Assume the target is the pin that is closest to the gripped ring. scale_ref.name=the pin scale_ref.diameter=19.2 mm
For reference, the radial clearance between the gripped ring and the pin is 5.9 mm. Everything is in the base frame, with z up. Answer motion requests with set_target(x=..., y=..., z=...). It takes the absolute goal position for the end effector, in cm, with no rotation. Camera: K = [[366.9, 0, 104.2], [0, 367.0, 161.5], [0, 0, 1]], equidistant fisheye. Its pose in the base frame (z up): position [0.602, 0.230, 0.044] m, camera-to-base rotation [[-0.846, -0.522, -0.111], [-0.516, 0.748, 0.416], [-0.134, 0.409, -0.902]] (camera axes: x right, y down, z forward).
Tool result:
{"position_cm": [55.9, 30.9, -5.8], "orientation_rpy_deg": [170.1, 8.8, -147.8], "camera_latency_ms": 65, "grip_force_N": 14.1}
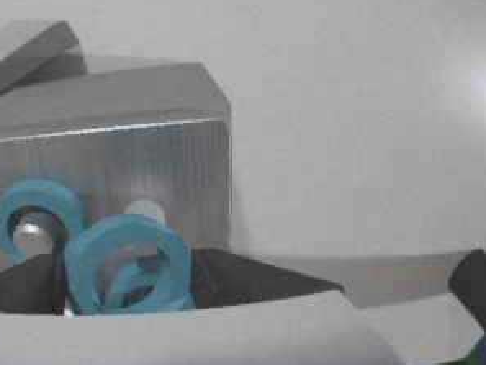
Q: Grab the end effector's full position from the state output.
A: [55.9, 30.9, -5.8]
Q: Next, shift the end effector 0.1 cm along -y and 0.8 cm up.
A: set_target(x=55.9, y=30.8, z=-5.0)
